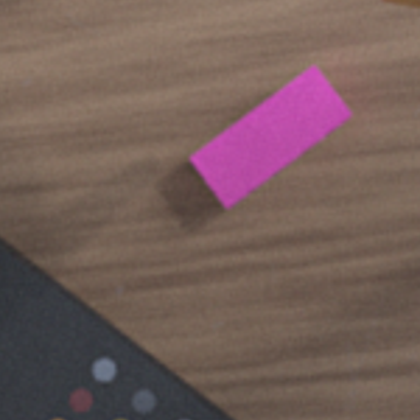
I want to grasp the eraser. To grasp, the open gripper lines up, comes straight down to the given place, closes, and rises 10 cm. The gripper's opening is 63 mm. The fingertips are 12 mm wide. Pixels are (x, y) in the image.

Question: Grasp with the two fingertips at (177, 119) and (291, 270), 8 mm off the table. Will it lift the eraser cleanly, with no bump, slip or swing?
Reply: Yes.
